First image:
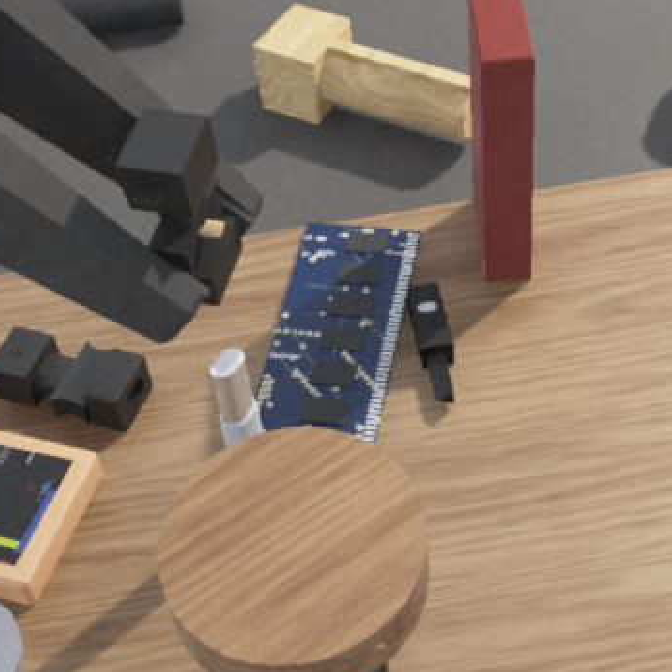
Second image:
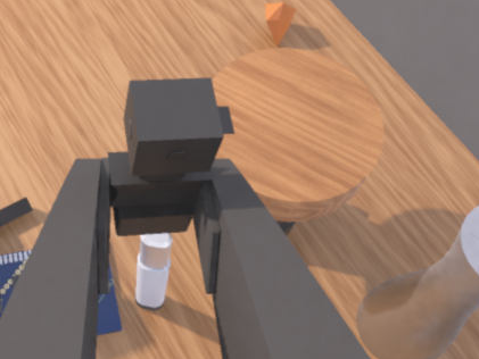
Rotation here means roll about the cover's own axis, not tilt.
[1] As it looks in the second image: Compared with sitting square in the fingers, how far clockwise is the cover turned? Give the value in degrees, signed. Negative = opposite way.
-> -6.5
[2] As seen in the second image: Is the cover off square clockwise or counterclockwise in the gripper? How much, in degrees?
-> counterclockwise, 6.5°
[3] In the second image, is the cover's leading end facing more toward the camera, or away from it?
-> away
